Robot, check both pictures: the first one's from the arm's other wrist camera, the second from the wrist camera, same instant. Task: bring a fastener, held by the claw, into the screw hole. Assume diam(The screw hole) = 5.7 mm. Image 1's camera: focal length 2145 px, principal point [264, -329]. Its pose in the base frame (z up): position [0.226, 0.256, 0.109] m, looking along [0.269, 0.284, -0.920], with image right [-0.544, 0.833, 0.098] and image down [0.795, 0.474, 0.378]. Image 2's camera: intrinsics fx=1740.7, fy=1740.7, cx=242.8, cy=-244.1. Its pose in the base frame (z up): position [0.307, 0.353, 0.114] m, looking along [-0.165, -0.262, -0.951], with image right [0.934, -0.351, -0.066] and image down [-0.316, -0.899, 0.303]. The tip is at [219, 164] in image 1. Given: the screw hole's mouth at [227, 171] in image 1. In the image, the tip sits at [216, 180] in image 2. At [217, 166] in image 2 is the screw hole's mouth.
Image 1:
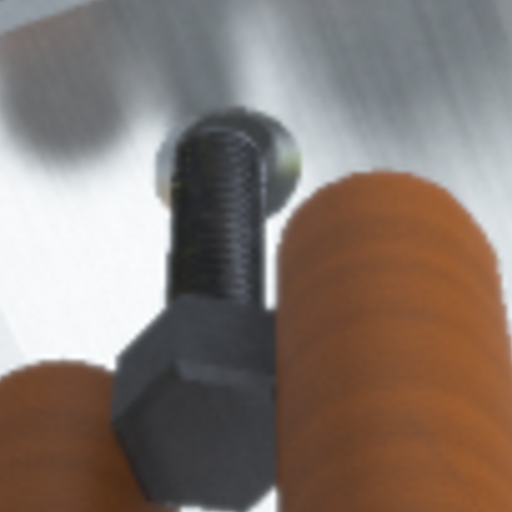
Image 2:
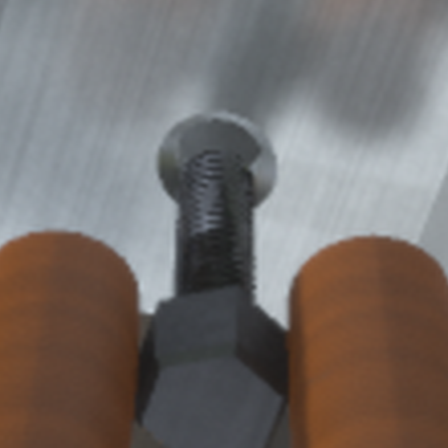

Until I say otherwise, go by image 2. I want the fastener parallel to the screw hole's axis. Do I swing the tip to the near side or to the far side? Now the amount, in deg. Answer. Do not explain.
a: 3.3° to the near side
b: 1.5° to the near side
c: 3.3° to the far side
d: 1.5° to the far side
c

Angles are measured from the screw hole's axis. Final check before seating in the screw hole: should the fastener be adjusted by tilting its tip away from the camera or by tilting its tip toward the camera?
It should be adjusted by tilting its tip 3.3° away from the camera.

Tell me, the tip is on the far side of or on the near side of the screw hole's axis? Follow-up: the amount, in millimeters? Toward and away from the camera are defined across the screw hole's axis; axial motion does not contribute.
0.8 mm to the far side

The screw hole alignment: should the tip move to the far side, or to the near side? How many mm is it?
0.8 mm to the near side

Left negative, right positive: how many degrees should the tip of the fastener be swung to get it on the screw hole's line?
4.4°

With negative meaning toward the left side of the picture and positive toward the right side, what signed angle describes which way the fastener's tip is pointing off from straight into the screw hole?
-4.4°
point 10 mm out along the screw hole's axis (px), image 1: [244, 294]
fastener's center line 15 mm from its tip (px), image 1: [213, 355]
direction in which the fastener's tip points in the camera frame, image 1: [0.00, -0.37, 0.93]
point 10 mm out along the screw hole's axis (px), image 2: [203, 254]
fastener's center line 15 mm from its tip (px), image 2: [213, 335]
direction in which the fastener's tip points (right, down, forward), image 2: [0.00, -0.37, 0.93]
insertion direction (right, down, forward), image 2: [0.07, -0.30, 0.95]
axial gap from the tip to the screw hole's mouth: 0.4 mm
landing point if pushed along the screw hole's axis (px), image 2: [216, 177]
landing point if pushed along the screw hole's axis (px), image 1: [218, 160]
